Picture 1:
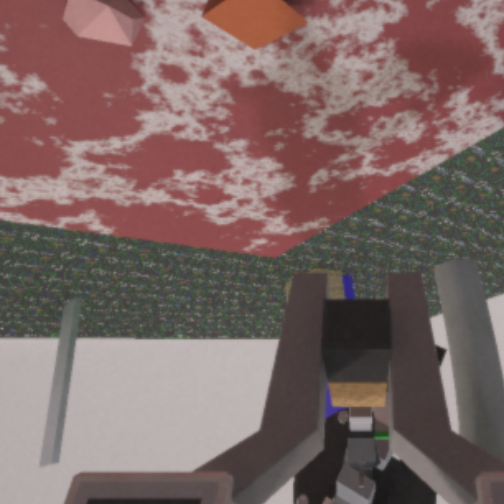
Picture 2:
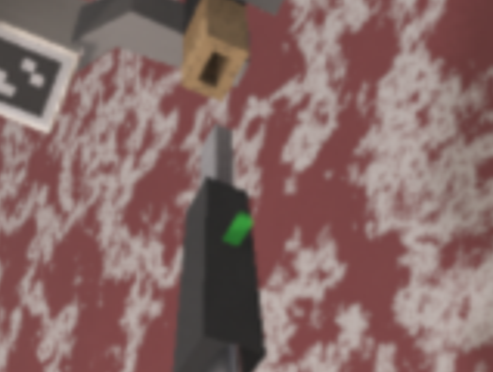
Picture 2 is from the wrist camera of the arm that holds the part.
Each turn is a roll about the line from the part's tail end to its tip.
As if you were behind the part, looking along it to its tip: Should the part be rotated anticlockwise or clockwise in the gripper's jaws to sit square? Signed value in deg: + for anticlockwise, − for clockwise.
26.7

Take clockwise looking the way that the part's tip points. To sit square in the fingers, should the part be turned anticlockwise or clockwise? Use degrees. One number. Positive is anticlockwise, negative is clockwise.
26.7

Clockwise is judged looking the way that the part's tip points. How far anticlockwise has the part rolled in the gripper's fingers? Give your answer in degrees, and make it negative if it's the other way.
-26.7

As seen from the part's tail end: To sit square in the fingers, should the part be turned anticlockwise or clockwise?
anticlockwise

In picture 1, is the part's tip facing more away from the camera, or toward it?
toward

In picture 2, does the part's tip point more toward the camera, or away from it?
away
